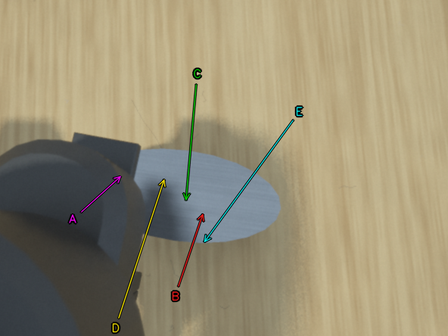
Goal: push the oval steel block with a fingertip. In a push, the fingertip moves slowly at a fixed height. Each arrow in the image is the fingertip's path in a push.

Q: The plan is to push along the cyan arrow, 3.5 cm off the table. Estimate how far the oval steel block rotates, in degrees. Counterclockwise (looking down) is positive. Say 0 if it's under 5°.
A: -46
